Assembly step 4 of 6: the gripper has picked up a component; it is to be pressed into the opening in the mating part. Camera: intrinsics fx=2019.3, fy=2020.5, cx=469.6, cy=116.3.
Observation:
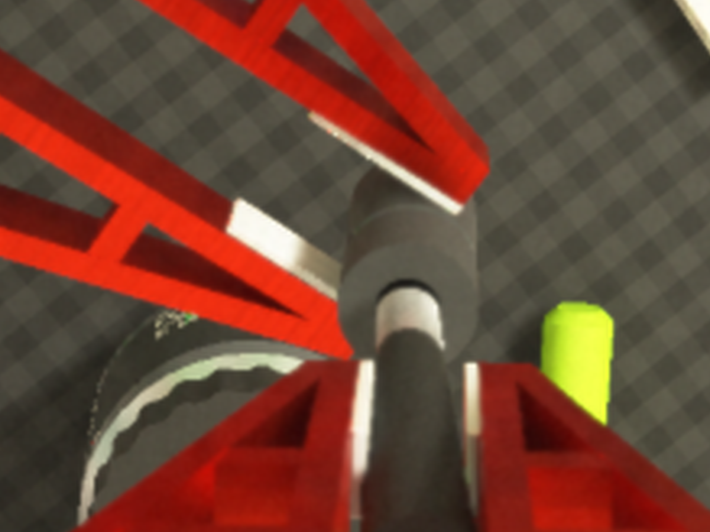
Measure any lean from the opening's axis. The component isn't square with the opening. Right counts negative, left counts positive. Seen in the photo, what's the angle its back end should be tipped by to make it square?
2°
